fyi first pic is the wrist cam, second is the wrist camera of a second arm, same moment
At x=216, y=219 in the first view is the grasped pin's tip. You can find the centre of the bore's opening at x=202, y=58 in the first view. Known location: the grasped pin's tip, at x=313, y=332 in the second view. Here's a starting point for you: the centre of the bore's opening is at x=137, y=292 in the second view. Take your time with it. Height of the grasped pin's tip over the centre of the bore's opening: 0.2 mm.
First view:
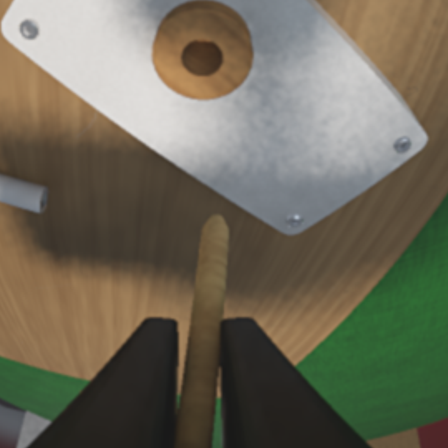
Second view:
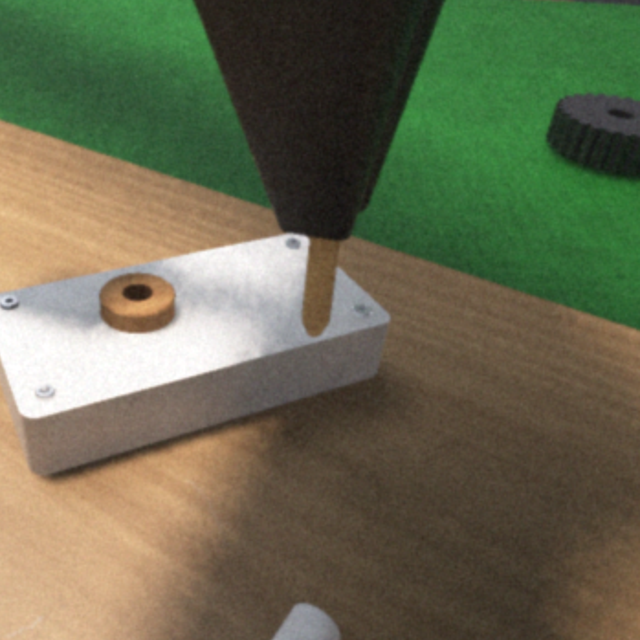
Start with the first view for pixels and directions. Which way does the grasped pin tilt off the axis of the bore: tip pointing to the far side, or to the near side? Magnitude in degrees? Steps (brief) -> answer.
Tip at x=216, y=219
30 mm back along its center line: x=204, y=343
If it were straight, that would be at x=213, y=345
The difference has a component of 1.4 px to the near side
At about 1.97 px/mm, that's 1.4 / 1.97 = 0.7 mm
Its back end leans asin(0.7 / 30) = 1° that way, so its tip points to the far side
Answer: 1 degree to the far side
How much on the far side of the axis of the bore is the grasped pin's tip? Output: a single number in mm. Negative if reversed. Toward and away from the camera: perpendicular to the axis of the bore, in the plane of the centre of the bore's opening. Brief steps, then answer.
The first view: tip at x=216, y=219, bore at x=202, y=58
The second view: tip at x=313, y=332, bore at x=137, y=292
Let g be the gap along the axis, d the offset away from the first view's camera, and s the offset to the right in the first view
s ≈ 3.7 mm
In the first view it looks 34.7 mm out along the axis: 0.46 g + 0.89 d - 0.06 s = 34.7
In the second view it looks -8.9 mm out along the axis: 0.82 g - 0.28 d + 0.5 s = -8.9
Solving: g = 0.2 mm, d = 39.1 mm
Answer: 39.1
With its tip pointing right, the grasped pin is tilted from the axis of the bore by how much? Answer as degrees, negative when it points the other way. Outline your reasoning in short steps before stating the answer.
Tip at x=216, y=219
30 mm back along its center line: x=204, y=343
If it were straight, that would be at x=213, y=345
The difference has a component of 9.1 px left
At about 5.89 px/mm, that's 9.1 / 5.89 = 1.5 mm
Its back end leans asin(1.5 / 30) = 3° that way, so its tip points right
Answer: 3
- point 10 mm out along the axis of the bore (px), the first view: x=199, y=91
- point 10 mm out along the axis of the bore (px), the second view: x=136, y=253
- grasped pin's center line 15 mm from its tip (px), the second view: x=320, y=273
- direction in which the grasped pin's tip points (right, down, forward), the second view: [0.00, 0.78, 0.62]
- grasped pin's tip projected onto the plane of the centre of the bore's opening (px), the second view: x=313, y=333
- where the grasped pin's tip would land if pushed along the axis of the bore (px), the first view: x=216, y=218
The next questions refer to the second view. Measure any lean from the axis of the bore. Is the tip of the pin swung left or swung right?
It's swung right.
